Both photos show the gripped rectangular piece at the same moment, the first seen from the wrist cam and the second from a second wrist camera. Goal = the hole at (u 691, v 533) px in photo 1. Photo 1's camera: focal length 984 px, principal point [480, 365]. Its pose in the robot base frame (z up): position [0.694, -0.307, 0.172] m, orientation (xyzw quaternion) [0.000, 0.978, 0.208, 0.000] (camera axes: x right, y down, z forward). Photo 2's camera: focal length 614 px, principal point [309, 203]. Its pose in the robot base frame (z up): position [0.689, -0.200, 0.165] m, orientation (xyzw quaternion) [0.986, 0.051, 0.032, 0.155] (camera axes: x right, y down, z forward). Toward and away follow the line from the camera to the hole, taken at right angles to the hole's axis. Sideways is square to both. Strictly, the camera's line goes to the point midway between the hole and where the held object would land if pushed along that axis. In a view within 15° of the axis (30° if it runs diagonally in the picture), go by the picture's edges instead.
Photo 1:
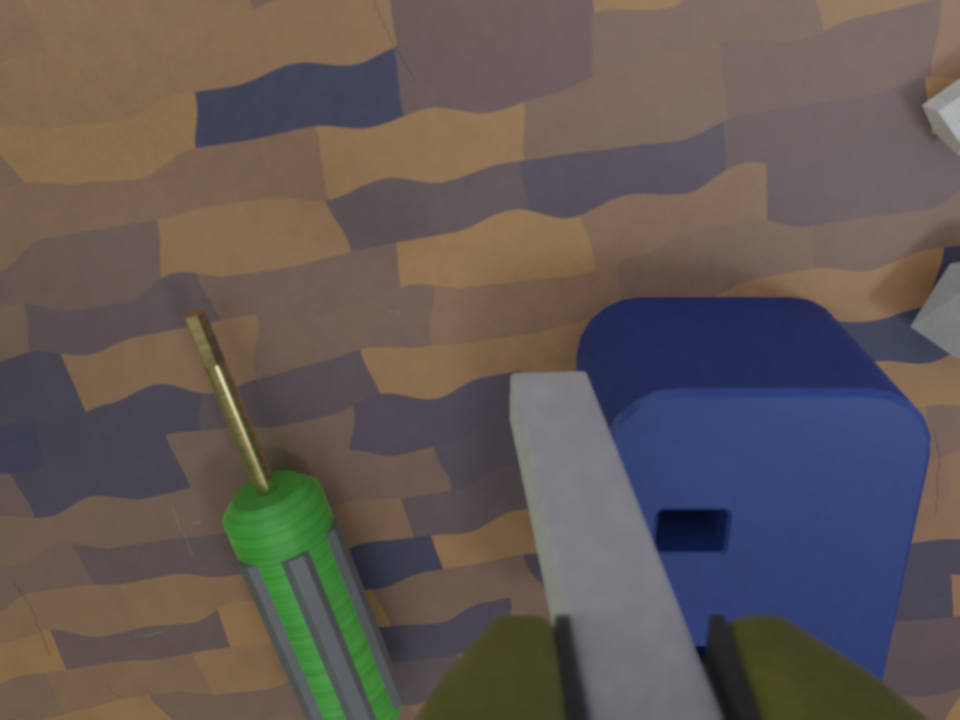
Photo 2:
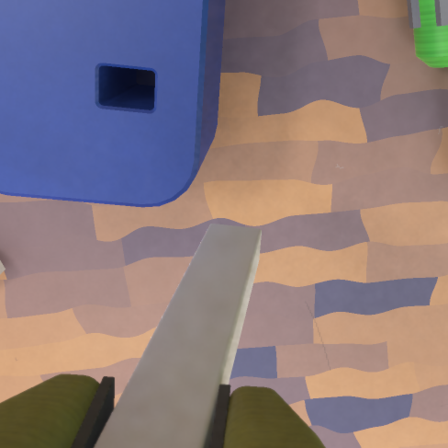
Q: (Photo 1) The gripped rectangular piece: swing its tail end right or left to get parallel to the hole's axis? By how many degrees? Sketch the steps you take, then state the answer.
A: Leading end at [548, 396]
50 mm back along its center line: [617, 631]
If it were straight, that would be at [582, 630]
The difference has a component of 33.7 px right
At about 10.74 px/mm, that's 33.7 / 10.74 = 3.1 mm
Its tail end leans asin(3.1 / 50) = 4° that way, so its leading end points left
Answer: 4° left
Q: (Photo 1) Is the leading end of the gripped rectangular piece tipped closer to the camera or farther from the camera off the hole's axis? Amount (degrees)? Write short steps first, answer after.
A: If it were straight, the gripped rectangular piece would be seen about 26° from end-on
It's seen about 27° from end-on
Its tail end leans 27 - 26 = 1° farther from the camera, so its leading end points closer to the camera
Answer: 1° closer
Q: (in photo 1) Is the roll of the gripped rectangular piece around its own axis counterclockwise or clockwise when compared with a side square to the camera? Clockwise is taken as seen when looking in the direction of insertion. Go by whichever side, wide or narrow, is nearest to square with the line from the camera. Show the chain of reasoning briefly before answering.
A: Across its leading end, its midline runs from [510, 397] to [585, 395]
Square to the camera, that would run from [511, 407] to [584, 386]
So it's rolled about 16° clockwise
Answer: Clockwise
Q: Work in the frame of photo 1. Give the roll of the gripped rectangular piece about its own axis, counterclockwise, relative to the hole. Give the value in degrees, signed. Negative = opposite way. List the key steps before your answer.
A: Across its leading end, its midline runs from [510, 397] to [585, 395]
Matched to the hole, that would run from [510, 397] to [585, 395]
So it's rolled about 0°
Answer: 0
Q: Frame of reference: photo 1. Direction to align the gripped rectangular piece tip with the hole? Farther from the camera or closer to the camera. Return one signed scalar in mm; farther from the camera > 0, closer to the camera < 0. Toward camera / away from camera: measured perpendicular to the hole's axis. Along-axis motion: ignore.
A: 33.4
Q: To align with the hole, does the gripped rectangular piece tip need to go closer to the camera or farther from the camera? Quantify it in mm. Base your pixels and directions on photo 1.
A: 33.4 mm farther
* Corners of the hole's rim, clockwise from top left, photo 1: [658, 511], [729, 511], [724, 554], [655, 554]
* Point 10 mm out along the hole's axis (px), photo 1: [704, 570]
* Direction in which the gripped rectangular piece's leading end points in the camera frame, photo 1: [-0.07, -0.41, 0.91]
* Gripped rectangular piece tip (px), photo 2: [234, 243]
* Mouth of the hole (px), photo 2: [126, 88]
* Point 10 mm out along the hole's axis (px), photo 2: [113, 95]
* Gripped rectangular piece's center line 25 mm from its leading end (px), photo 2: [214, 298]
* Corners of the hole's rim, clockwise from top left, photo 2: [98, 65], [154, 71], [153, 111], [97, 105]
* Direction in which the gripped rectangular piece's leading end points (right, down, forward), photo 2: [0.02, -0.30, 0.95]
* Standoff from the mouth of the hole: 7.9 mm
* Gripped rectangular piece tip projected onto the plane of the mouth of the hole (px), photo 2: [236, 229]
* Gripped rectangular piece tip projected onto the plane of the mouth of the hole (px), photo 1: [544, 373]
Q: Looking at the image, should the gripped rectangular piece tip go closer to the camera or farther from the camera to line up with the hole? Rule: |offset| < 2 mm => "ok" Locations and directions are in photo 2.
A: Closer
